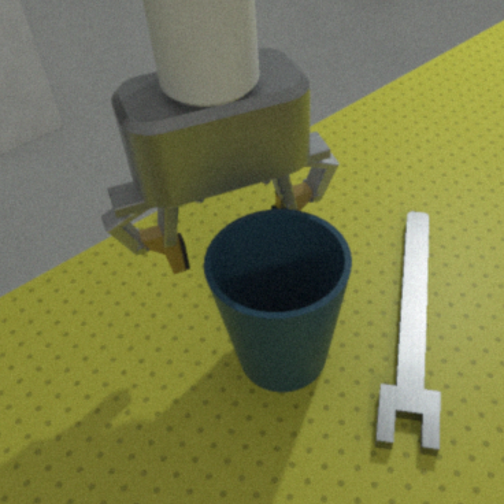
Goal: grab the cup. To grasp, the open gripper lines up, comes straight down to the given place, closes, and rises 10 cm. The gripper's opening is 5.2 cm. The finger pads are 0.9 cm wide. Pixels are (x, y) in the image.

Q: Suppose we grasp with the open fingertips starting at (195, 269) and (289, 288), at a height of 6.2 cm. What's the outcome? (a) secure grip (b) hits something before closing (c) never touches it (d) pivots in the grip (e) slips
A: a
